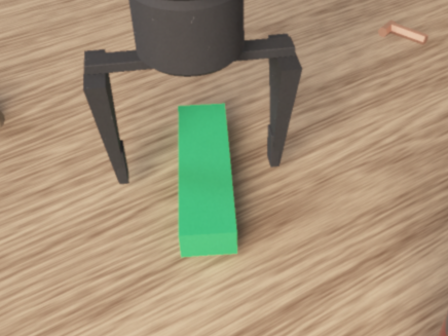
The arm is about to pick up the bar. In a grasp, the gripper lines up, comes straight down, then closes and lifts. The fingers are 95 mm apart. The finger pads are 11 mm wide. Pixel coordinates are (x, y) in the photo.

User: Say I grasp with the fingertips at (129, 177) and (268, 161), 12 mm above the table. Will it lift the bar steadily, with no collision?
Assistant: Yes
